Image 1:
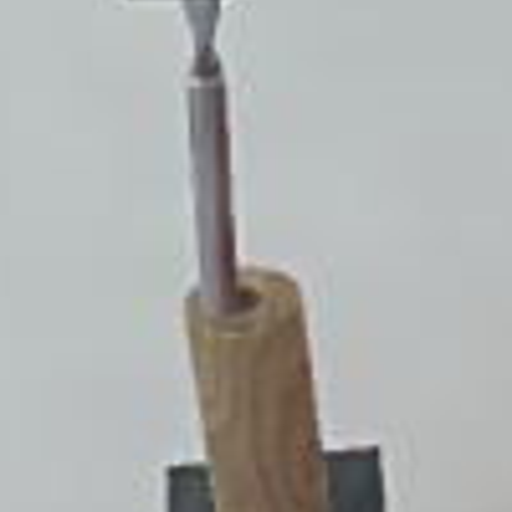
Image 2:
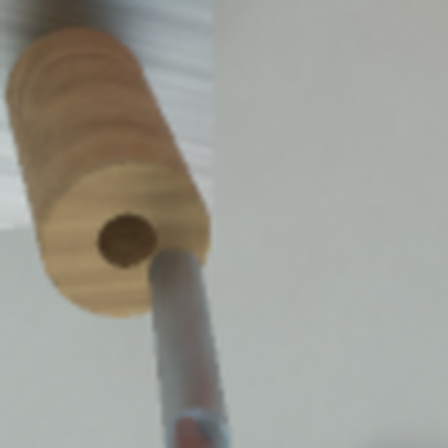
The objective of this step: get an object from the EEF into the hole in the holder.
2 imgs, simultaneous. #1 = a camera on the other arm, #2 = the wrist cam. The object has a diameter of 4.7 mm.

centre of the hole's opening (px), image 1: (242, 299)
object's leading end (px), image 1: (220, 310)
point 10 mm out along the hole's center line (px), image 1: (232, 232)
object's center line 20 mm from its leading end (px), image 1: (211, 163)
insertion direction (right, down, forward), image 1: [0.05, 0.78, 0.62]
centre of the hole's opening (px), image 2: (126, 241)
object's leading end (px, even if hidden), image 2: (174, 271)
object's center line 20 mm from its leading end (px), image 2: (188, 371)
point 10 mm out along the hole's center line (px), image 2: (144, 292)
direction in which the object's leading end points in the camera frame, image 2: [-0.01, -0.24, 0.97]
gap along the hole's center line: 1 mm
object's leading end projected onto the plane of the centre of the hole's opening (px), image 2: (172, 264)
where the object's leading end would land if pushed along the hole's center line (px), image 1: (222, 319)
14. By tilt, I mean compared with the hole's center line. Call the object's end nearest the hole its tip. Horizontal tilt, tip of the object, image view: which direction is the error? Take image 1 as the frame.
Left
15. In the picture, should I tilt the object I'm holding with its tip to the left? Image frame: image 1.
No
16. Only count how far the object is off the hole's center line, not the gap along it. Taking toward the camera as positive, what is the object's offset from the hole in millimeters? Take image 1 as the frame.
4 mm
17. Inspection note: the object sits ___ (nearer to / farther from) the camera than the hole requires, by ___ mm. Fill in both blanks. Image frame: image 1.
Nearer to, 4 mm
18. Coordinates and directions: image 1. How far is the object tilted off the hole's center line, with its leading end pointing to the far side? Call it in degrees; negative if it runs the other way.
-7
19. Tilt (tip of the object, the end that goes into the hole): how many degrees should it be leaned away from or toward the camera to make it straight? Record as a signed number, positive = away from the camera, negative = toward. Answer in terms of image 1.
7°
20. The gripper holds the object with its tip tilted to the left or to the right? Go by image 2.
The tip is tilted to the right.
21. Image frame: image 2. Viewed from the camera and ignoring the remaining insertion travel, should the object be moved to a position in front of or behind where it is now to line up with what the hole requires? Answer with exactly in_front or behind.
in_front
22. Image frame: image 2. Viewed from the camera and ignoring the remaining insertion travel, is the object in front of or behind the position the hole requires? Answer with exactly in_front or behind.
behind
